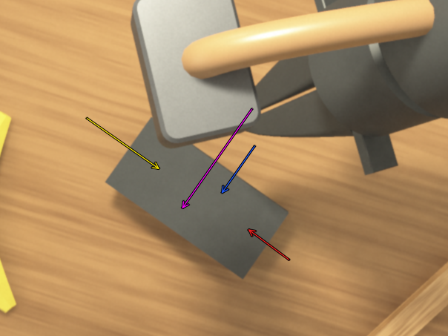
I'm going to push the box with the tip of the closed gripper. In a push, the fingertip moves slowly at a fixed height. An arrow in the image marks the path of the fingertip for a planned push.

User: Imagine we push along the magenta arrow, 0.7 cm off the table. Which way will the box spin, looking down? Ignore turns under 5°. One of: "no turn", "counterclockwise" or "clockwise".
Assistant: counterclockwise
